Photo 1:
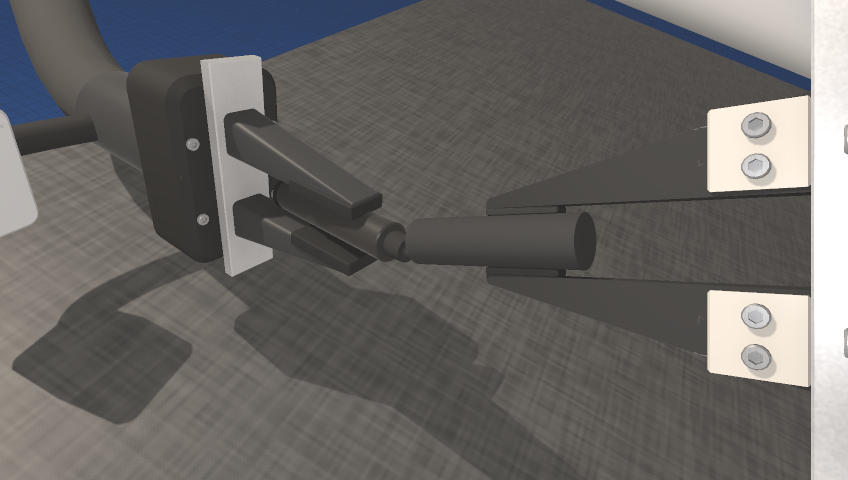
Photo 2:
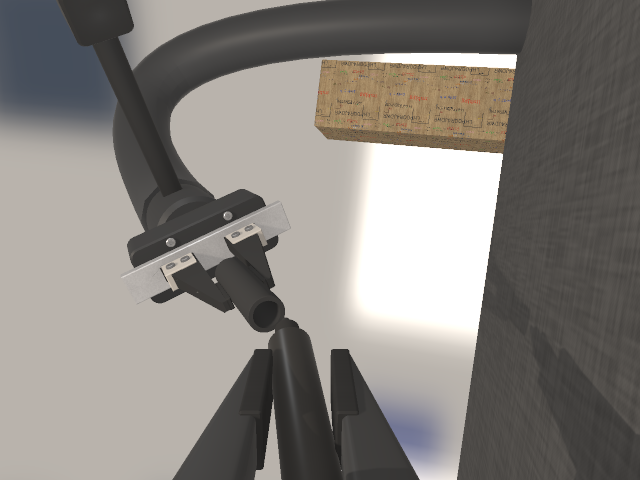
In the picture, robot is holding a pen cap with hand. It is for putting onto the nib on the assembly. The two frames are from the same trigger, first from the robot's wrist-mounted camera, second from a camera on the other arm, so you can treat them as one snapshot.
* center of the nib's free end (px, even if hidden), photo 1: [418, 255]
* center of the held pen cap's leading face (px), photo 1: [419, 241]
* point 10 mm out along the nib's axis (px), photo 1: [440, 266]
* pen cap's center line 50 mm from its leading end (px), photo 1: [571, 241]
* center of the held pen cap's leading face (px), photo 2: [266, 314]
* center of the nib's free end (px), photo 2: [285, 320]
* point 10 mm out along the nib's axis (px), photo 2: [283, 305]
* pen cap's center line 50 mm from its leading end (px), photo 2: [232, 274]
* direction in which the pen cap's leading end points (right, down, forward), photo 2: [0.40, 0.24, -0.89]
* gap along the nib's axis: 2.3 mm
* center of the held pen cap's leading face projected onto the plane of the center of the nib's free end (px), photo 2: [267, 318]
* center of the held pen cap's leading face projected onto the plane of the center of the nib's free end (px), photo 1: [414, 238]

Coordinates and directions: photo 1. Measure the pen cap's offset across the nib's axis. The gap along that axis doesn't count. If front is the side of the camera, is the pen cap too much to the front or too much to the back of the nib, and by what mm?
Too much to the front, 5.2 mm.

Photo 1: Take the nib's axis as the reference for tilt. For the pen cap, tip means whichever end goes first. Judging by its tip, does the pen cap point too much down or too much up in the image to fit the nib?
down

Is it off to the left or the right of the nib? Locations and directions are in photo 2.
left

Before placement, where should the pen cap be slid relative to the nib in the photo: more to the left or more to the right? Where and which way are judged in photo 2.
It should be slid more to the right.
